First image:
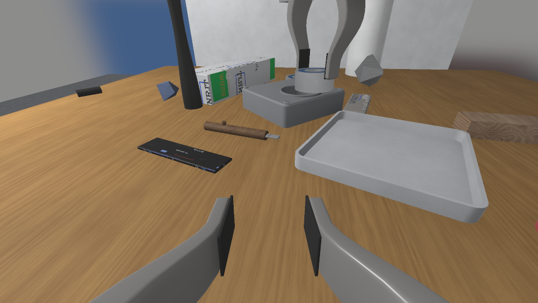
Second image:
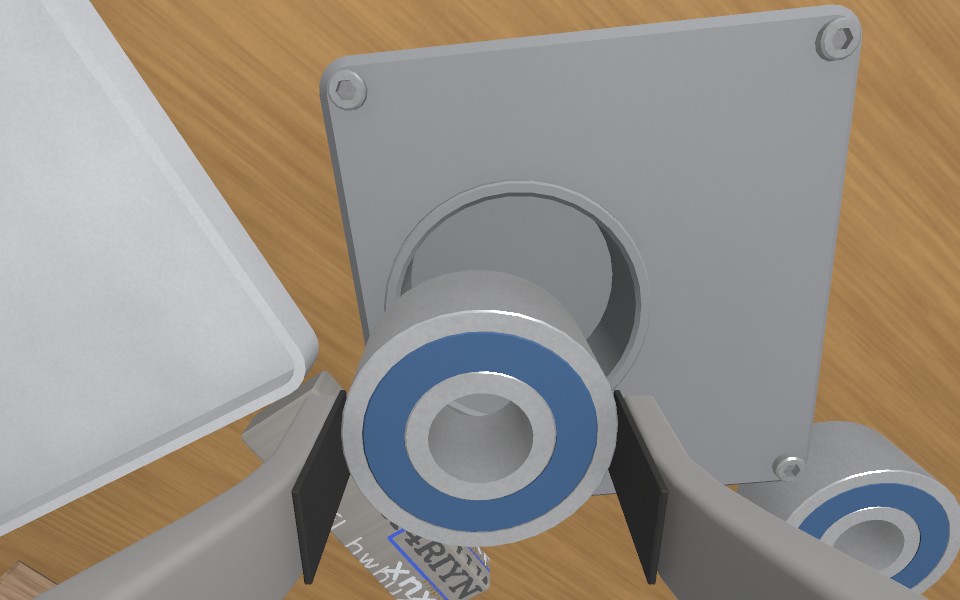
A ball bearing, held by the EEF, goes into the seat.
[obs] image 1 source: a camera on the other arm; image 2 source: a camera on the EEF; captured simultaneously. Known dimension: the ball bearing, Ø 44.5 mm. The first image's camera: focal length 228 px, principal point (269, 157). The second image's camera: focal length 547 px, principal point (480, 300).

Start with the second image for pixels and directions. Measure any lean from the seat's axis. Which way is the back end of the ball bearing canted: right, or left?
It's canted right.
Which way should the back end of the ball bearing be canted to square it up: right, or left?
It should be canted left.
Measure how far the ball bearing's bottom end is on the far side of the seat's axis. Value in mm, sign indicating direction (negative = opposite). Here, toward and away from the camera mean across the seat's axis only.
12.1
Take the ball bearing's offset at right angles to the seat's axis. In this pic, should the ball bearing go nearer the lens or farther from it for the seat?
Nearer
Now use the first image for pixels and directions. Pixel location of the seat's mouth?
(301, 89)
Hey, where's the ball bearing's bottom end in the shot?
(313, 88)
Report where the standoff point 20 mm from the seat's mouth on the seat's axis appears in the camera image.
(302, 71)
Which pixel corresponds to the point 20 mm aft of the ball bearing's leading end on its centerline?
(314, 70)
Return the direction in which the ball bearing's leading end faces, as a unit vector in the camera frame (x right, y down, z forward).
[0.03, 0.88, 0.48]
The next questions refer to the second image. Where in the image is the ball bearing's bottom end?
(476, 378)
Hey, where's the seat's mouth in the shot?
(517, 316)
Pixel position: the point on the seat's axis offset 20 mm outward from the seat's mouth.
(525, 363)
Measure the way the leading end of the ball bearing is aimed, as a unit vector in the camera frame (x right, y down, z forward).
[-0.04, -0.34, 0.94]
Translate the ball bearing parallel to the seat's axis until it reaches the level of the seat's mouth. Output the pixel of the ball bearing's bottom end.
(476, 376)
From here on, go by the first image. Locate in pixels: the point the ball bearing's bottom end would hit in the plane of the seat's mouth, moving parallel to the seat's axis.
(313, 89)
